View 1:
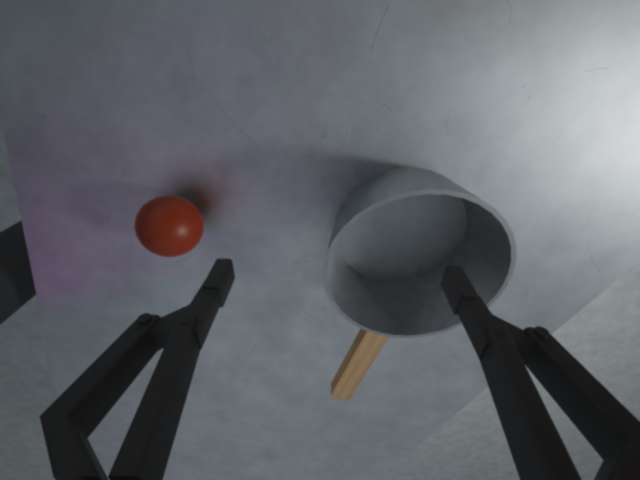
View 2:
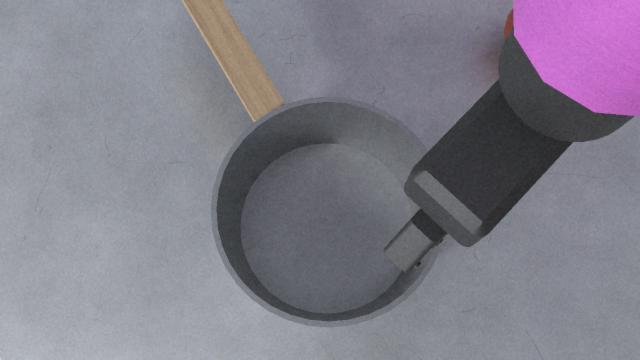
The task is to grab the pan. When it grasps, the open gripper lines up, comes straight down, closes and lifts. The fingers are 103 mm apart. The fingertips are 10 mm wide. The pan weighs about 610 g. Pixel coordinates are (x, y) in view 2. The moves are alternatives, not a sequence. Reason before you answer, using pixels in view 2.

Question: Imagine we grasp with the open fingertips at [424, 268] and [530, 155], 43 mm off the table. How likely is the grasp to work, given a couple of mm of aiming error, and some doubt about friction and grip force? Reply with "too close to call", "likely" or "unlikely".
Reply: Way in: a finger hits the pan at [425, 276].
Answer: unlikely

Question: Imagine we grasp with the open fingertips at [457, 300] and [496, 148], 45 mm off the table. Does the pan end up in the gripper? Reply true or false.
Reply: Way in: clear.
Between the pads: nothing. They close 16 mm to the side of it.
Answer: false
